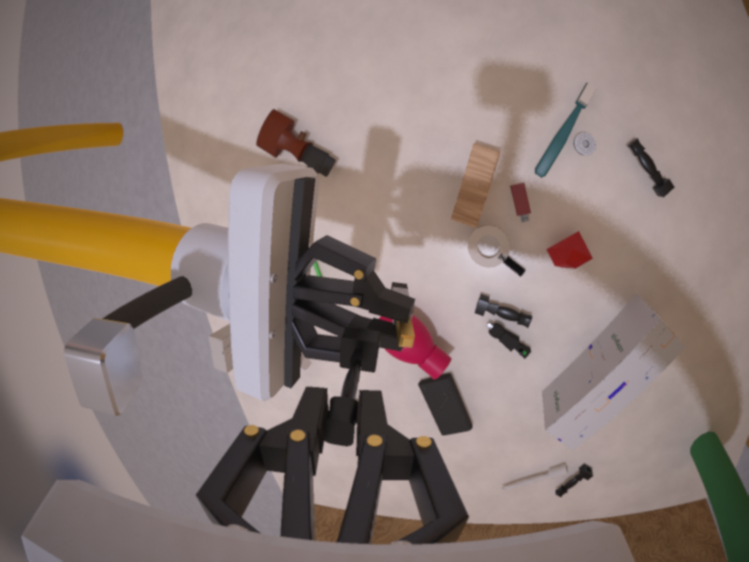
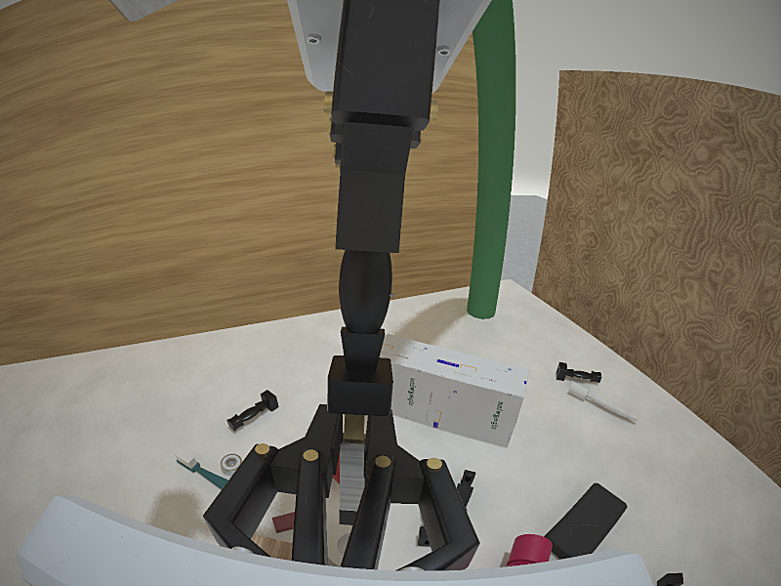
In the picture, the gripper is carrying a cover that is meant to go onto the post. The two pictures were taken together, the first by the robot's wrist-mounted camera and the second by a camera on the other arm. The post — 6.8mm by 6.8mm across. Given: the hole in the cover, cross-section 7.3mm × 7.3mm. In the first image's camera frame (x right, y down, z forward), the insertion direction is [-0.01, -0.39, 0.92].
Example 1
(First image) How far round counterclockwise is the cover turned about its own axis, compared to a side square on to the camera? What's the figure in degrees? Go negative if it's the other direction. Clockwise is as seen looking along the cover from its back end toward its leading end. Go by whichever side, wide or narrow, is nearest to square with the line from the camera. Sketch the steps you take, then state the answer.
Across its leading end, its midline runs from (344, 341) to (379, 346)
Square to the camera, that would run from (344, 339) to (378, 348)
So it's rolled about 8° counterclockwise
=> 8
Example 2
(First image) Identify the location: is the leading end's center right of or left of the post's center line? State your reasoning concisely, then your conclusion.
Leading end at (361, 343), post at (406, 342)
Gap along the axis ≈ 1.2 mm
Pushed straight on, it lands at (361, 342)
Its miss has a component of 45.1 px left
Scale that way ≈ 2.07 px/mm
Offset = 45.1 / 2.07 = 21.8 mm
=> left
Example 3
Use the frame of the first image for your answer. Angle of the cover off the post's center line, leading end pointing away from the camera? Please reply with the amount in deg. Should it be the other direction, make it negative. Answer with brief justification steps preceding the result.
Leading end at (361, 343)
50 mm back along its center line: (342, 416)
If it were straight, that would be at (358, 417)
The difference has a component of 1.3 px towards the camera
At about 1.91 px/mm, that's 1.3 / 1.91 = 0.7 mm
Its back end leans asin(0.7 / 50) = 1° that way, so its leading end points away from the camera
=> 1
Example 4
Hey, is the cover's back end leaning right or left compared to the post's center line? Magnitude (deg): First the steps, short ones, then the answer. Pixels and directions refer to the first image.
Leading end at (361, 343)
50 mm back along its center line: (342, 416)
If it were straight, that would be at (358, 417)
The difference has a component of 15.9 px left
At about 2.72 px/mm, that's 15.9 / 2.72 = 5.8 mm
Its back end leans asin(5.8 / 50) = 7° that way, so its leading end points right
=> 7° left
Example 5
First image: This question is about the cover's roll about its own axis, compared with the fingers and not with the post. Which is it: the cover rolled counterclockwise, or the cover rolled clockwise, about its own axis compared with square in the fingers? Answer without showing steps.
clockwise
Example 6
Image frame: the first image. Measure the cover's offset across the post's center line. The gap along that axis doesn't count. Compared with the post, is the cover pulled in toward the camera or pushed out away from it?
Pulled in
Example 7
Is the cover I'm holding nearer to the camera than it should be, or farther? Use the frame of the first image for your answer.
It's nearer than it should be.
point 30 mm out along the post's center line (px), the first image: (412, 381)
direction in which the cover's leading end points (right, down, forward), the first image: [0.11, -0.39, 0.92]
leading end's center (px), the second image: (359, 400)
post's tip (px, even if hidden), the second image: (356, 378)
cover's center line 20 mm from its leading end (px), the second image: (362, 335)
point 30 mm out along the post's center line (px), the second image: (360, 292)
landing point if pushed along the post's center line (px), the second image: (359, 403)
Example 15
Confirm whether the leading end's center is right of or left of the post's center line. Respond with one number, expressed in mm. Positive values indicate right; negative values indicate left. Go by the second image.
1.3
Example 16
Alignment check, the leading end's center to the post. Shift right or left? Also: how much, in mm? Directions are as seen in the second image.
1.3 mm left
